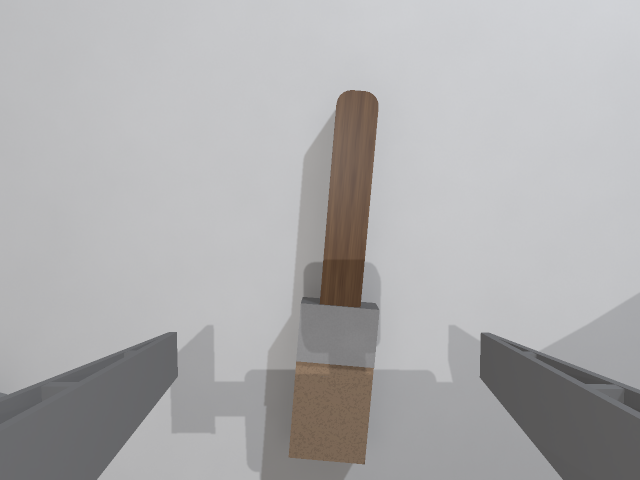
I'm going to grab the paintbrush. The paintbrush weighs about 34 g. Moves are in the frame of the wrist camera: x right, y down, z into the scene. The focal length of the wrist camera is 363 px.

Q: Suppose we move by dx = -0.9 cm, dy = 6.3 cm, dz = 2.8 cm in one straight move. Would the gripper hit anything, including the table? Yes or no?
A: No

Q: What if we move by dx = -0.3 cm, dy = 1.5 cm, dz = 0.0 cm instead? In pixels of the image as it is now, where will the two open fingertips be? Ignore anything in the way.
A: (170, 395) and (472, 397)

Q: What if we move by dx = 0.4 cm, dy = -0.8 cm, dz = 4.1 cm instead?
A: (219, 310) and (449, 310)

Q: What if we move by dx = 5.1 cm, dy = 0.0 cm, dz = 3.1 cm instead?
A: (319, 332) and (564, 332)
